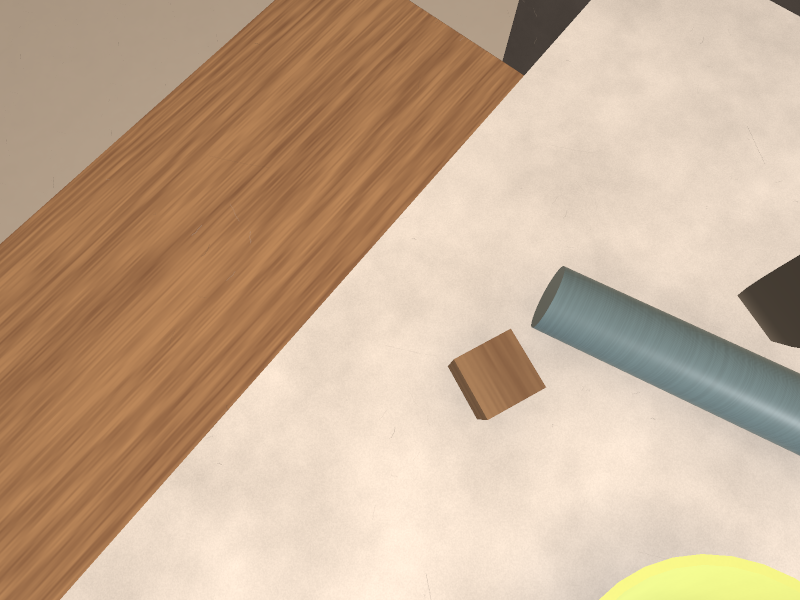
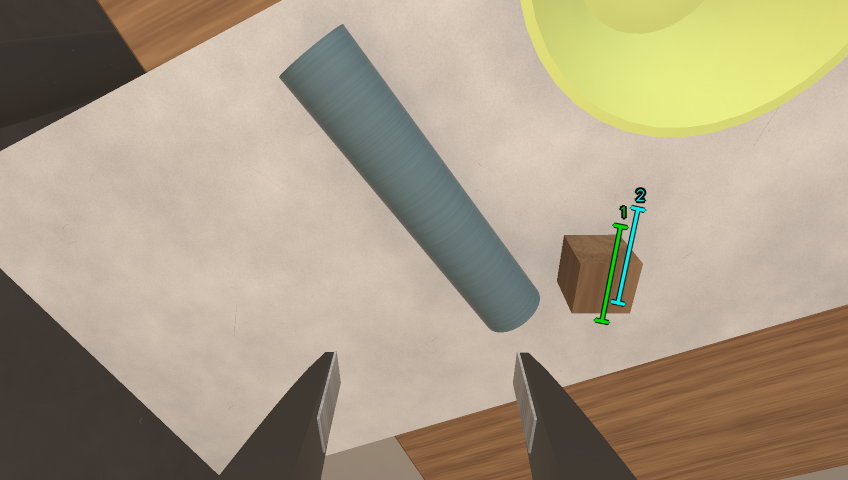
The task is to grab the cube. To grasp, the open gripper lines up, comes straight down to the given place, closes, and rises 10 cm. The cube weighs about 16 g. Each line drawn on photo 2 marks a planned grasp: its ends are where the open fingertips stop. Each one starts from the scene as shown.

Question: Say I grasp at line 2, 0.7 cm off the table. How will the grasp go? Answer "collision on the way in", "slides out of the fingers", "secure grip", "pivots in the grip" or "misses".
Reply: secure grip

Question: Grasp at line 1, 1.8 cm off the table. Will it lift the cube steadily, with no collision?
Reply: Yes
